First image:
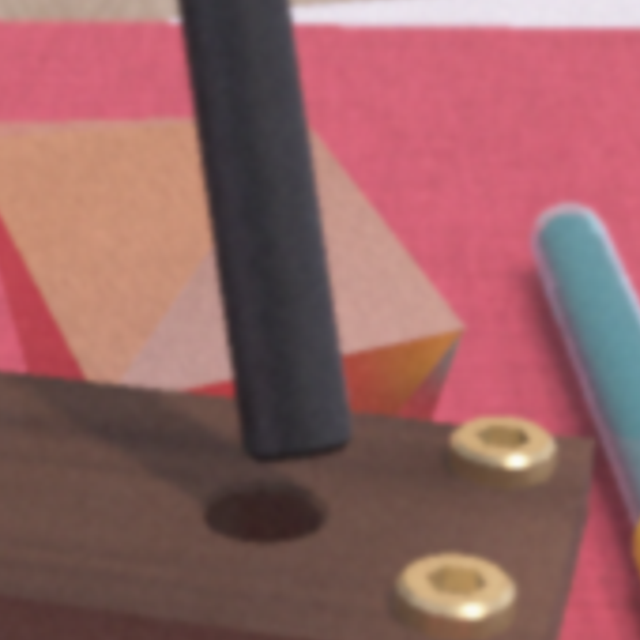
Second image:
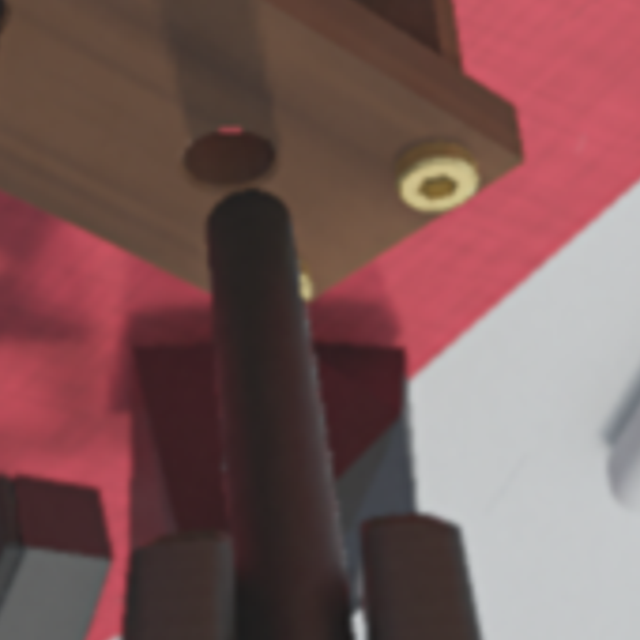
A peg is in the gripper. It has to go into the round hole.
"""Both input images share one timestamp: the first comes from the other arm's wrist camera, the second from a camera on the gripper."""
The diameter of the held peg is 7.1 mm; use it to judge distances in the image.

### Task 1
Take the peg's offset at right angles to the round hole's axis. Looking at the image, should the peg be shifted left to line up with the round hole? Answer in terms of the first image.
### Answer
Yes
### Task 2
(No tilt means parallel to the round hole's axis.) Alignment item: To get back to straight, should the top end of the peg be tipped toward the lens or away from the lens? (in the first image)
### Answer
The top end should be tipped 20° toward the lens.
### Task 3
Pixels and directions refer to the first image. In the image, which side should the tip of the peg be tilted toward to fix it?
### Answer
Left
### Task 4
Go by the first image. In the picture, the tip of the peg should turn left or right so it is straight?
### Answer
left
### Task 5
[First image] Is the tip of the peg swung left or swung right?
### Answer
It's swung right.
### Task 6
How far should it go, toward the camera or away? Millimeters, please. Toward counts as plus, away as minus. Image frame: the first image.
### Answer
-1 mm
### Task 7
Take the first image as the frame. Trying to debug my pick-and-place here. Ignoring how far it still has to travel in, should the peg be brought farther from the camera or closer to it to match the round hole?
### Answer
Farther
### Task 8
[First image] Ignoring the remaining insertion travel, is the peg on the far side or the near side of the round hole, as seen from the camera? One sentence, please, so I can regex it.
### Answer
It is on the near side.
